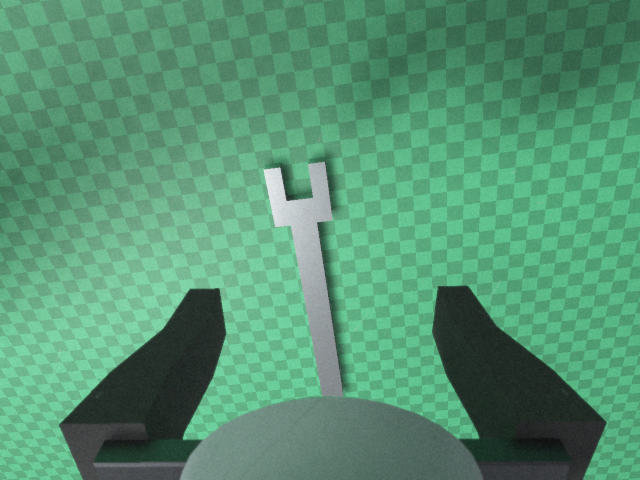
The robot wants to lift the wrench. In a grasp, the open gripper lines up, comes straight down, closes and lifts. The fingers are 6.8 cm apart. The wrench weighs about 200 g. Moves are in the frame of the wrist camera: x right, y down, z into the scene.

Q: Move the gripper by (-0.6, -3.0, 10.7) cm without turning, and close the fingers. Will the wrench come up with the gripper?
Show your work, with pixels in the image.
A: Open fingertips: (254, 227) and (374, 226)
Their height above the table: 0.4 cm
Way in: clear.
The fingers overlap it by 0.5 cm from their tips.
Width at the pads: 3.2 cm
Once gripped, the pads press on it head-on.
Weight: about 200 g
Center of mass: (315, 287), 4.5 cm horizontally from the middle of where it's gripped
The pads can hold that.
Answer: Yes.
